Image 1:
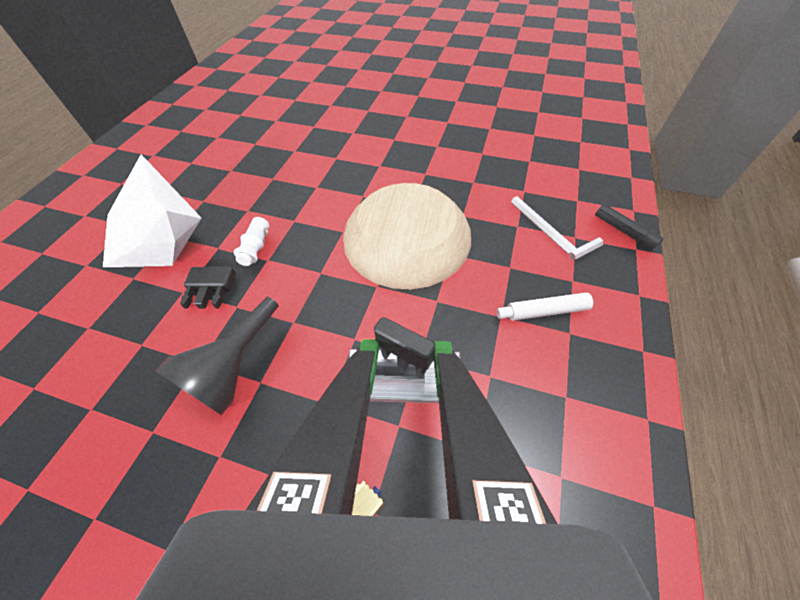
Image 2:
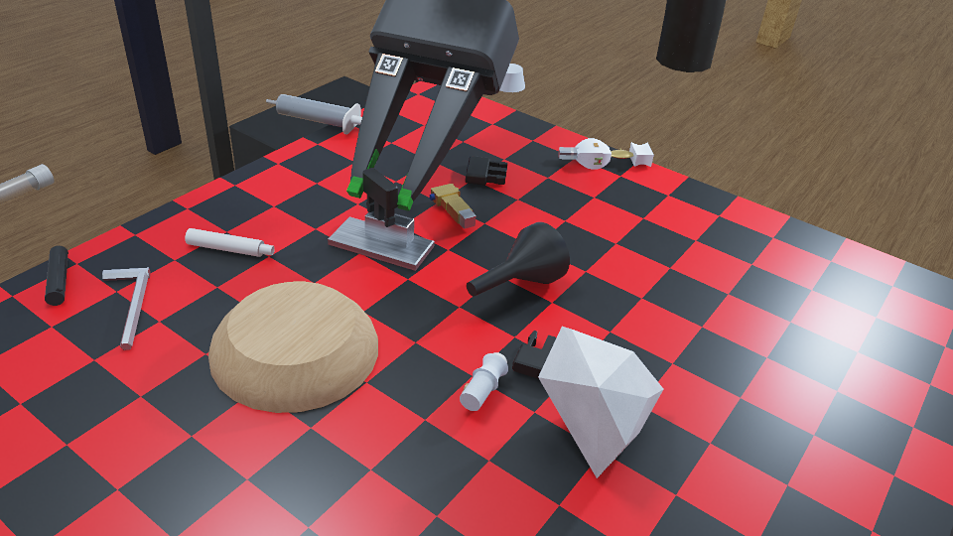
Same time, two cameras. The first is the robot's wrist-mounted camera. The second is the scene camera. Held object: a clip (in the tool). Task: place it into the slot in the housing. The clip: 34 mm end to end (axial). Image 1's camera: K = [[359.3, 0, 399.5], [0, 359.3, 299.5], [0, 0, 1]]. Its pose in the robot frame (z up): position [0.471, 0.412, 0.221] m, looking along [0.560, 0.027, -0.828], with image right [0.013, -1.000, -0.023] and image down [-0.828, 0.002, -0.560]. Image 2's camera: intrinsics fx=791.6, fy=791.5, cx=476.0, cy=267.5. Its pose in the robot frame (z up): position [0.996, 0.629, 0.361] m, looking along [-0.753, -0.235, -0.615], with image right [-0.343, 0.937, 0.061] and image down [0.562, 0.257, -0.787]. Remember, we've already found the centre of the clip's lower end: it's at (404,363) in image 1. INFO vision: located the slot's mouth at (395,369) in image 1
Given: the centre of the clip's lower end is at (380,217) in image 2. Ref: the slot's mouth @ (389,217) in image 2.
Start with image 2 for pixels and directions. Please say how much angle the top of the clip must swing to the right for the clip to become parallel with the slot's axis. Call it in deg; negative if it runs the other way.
0
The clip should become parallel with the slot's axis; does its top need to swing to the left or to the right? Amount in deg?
0°
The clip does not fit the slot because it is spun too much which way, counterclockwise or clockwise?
clockwise
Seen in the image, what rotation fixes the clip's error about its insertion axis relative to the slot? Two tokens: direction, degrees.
anticlockwise 29
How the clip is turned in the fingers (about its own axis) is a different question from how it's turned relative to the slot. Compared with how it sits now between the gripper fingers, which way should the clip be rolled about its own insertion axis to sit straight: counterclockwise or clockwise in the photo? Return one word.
counterclockwise
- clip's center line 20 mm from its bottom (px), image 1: (404,348)
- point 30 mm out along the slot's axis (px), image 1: (393,345)
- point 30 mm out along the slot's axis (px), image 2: (389,182)
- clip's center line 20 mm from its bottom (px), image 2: (380,194)
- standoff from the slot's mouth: 0.2 mm
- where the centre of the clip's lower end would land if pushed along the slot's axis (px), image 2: (380,217)
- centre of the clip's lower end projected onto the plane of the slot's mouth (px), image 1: (404,363)
